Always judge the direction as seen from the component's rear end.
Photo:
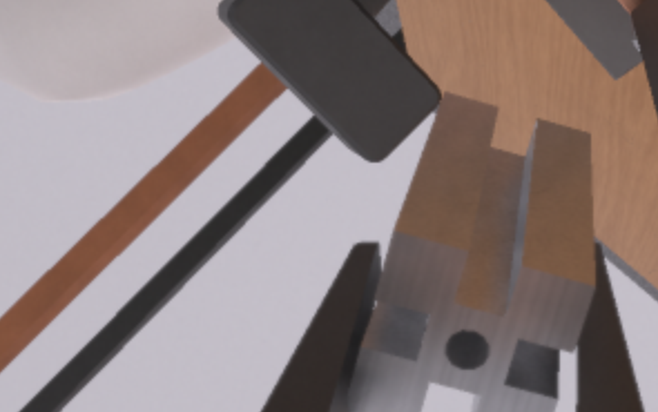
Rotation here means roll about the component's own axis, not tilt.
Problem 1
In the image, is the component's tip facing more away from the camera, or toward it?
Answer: Away
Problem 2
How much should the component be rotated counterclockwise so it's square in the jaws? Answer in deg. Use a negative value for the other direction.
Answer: +17
